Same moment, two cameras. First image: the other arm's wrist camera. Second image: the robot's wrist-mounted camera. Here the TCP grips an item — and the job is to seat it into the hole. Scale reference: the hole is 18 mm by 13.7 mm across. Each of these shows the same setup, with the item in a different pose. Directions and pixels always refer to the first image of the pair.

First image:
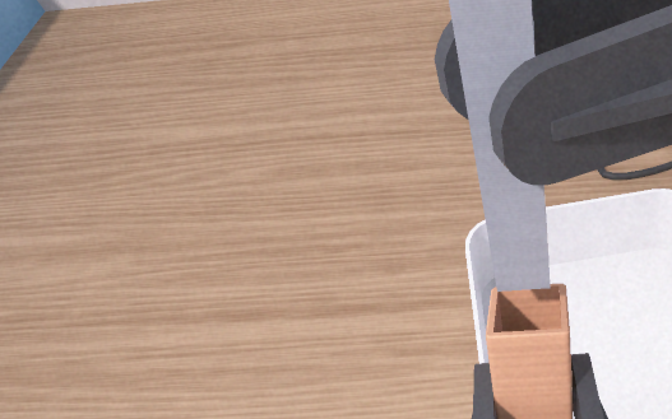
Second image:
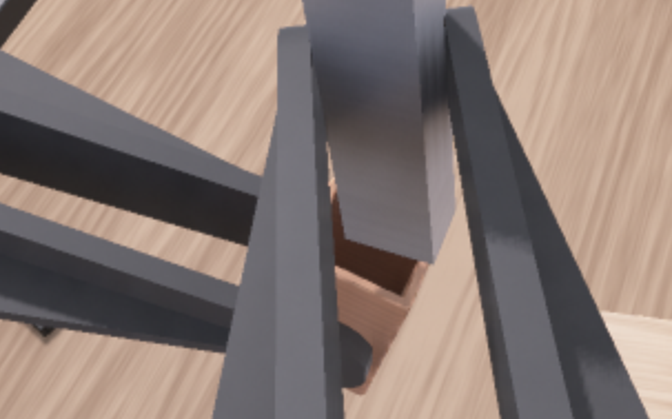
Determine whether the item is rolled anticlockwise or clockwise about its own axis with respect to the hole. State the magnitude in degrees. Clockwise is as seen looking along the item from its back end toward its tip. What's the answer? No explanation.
0°

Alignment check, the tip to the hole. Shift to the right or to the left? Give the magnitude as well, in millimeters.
Right, 0.2 mm

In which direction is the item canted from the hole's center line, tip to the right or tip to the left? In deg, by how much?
Right, 1°

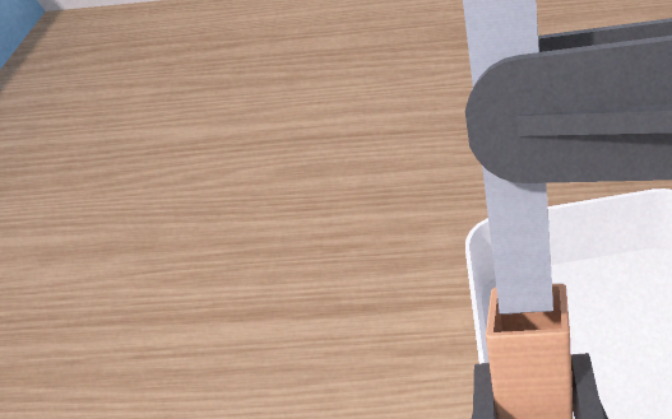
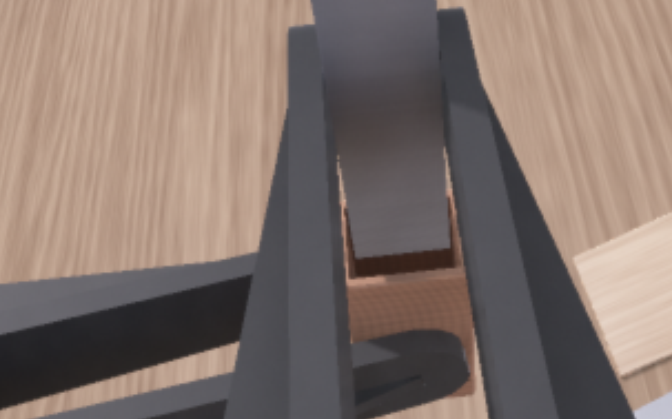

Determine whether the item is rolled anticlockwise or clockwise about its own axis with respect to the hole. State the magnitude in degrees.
0°

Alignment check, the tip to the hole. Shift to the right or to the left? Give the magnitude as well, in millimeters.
0.0 mm

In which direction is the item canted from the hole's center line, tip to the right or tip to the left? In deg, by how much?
0°

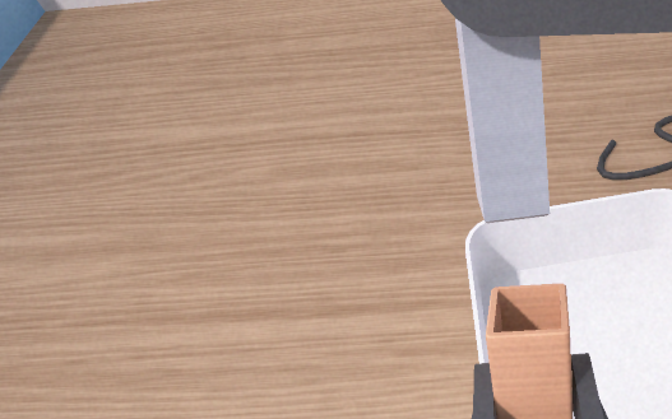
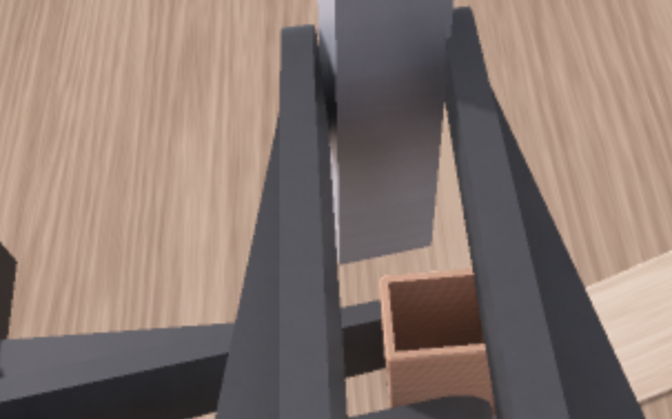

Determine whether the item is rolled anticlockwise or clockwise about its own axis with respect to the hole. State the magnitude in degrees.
Anticlockwise, 10°

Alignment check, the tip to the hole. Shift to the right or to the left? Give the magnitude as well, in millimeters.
Right, 1.4 mm

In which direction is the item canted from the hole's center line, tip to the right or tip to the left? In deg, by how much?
0°
